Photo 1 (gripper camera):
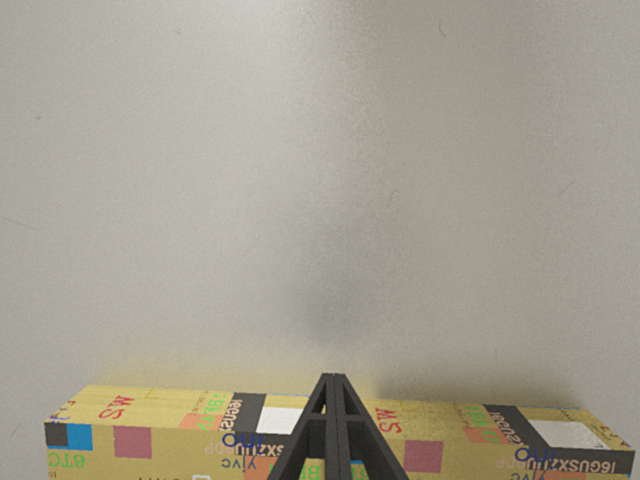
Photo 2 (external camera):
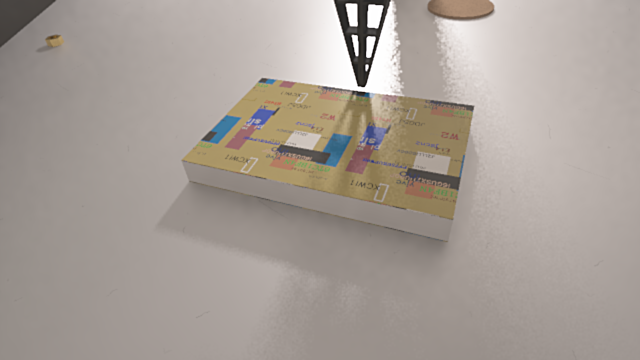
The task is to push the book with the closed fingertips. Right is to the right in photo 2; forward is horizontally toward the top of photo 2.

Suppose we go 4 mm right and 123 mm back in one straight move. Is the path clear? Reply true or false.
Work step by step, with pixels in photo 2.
Path of the gripper's tip: (362, 85) to (379, 162)
Height above the table: 19 mm to 19 mm
After 15 mm, a finger hits the book at (365, 91).
Answer: false
